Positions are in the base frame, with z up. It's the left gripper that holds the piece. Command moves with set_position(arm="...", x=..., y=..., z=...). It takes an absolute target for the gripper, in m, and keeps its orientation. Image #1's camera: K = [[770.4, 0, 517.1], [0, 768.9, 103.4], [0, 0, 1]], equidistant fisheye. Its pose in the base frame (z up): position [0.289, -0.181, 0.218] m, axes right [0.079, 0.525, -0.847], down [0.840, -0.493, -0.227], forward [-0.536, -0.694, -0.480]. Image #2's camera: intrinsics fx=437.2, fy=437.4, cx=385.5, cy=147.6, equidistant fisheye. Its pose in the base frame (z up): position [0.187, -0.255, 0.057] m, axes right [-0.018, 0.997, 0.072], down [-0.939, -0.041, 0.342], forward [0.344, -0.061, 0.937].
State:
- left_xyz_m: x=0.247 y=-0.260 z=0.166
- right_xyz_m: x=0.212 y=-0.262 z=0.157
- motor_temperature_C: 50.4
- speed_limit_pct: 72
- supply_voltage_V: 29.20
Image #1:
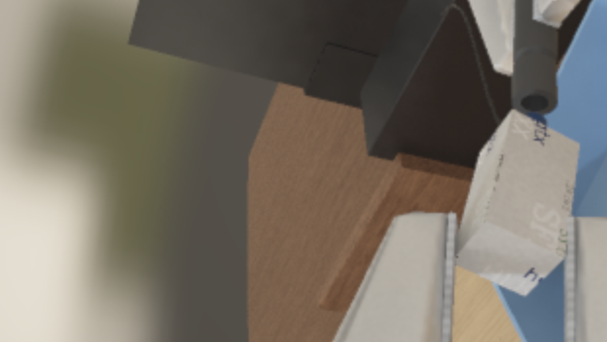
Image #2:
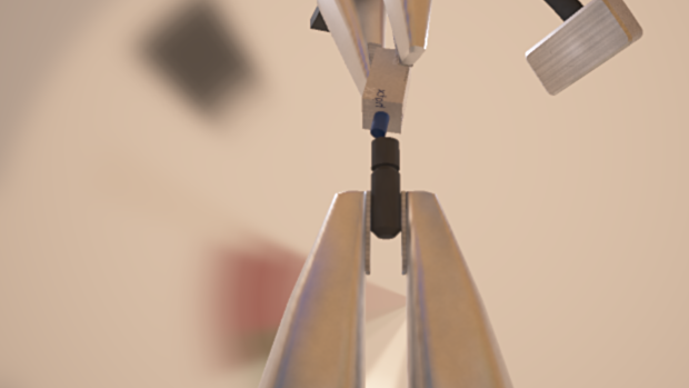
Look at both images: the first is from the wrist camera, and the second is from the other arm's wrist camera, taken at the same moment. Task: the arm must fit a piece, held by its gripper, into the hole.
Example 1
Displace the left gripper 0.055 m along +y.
set_position(arm="left", x=0.247, y=-0.205, z=0.166)
